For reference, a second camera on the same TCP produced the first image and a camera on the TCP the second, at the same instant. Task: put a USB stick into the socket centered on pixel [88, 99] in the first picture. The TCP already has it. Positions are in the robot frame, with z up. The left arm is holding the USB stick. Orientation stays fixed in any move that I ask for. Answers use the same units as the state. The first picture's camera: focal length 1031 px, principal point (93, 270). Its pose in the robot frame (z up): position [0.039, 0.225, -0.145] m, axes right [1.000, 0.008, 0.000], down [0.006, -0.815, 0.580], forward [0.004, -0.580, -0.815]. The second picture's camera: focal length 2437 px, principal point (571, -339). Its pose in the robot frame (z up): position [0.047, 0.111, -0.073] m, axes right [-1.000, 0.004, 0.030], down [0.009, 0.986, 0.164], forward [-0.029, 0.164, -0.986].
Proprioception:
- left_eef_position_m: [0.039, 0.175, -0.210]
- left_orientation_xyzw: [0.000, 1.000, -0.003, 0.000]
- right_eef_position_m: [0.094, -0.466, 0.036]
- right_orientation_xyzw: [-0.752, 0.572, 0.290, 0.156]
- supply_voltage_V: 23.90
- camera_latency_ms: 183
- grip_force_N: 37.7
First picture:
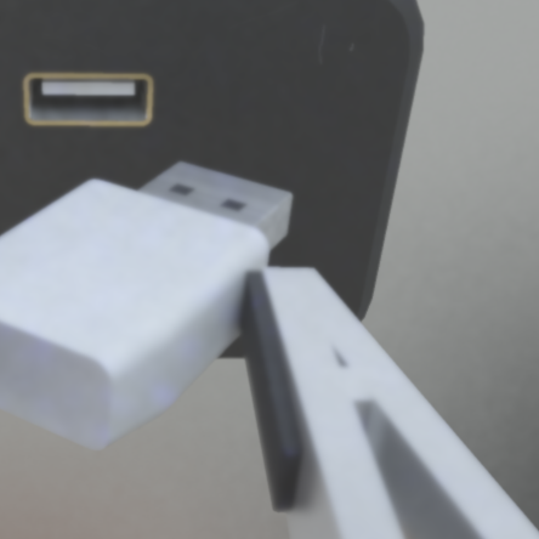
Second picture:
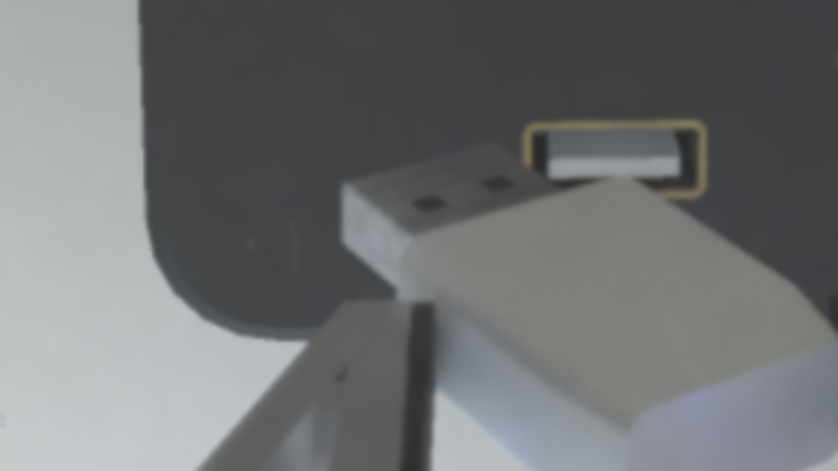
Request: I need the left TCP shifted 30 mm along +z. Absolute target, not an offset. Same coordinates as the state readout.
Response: [0.039, 0.175, -0.180]
